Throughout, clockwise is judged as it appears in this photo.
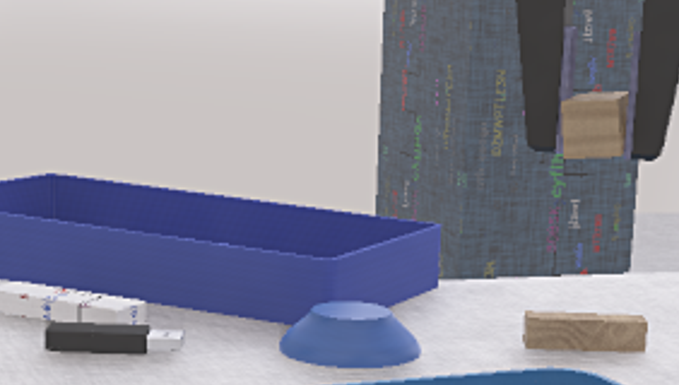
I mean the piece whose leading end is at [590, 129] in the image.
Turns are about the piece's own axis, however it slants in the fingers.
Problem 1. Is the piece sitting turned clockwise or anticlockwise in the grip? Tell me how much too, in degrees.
Anticlockwise, 7°
